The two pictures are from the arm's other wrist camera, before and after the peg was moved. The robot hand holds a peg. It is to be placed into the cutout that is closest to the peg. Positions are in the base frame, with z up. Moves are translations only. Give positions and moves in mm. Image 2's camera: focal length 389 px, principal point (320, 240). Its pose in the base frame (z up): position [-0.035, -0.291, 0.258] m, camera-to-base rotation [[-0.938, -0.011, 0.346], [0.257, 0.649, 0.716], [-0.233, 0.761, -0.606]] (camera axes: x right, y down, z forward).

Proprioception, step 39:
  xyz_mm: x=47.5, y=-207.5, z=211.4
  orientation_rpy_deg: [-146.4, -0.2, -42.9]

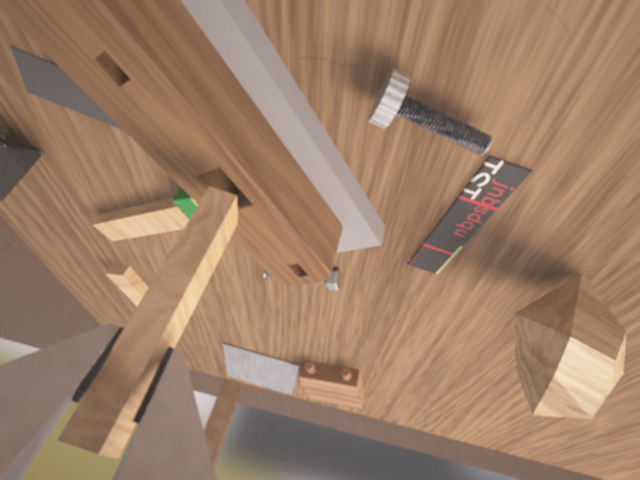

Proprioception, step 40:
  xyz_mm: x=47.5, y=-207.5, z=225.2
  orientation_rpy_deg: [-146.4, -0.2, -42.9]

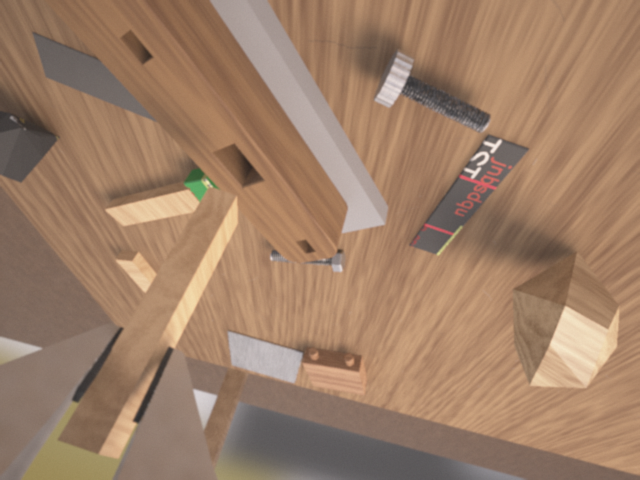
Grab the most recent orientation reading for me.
[-146.4, -0.2, -42.9]

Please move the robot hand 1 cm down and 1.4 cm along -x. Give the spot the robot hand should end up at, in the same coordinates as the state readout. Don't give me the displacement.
x=33.5, y=-207.5, z=215.2

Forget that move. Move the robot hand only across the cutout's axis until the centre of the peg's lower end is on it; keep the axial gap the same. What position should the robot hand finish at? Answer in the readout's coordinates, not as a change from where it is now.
x=52.6, y=-205.7, z=225.2
